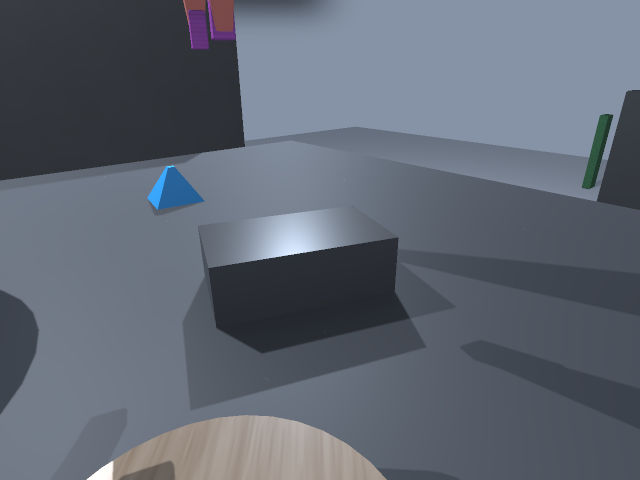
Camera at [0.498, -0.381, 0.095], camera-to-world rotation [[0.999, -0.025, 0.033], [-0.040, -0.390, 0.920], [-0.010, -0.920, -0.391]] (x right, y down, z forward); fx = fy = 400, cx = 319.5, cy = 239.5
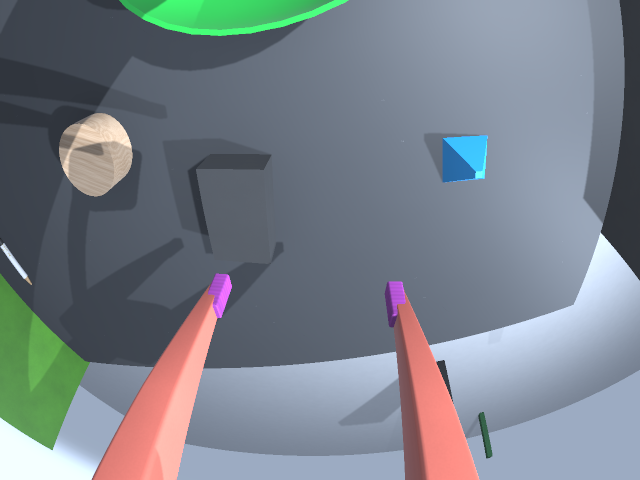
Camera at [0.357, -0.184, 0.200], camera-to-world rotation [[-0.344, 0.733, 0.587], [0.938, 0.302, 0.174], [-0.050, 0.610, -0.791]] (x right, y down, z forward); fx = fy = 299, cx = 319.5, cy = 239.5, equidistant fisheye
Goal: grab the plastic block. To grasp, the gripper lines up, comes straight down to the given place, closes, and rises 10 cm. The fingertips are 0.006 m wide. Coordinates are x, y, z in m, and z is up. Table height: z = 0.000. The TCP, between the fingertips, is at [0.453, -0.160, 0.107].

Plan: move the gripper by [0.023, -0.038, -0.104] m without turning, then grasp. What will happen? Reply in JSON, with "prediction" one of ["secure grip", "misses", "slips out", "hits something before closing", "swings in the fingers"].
{"prediction": "hits something before closing"}

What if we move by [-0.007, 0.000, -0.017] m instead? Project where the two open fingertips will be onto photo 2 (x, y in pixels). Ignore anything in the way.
[242, 246] and [388, 252]

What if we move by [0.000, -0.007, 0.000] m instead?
[217, 276] and [372, 283]

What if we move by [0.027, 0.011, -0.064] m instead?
[265, 244] and [370, 247]

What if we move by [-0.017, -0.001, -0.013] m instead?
[241, 236] and [398, 242]

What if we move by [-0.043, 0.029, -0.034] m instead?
[323, 189] and [463, 197]

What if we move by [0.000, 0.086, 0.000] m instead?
[392, 325] and [507, 320]

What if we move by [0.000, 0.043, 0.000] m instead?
[317, 306] and [456, 307]

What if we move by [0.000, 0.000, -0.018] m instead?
[239, 256] and [381, 261]
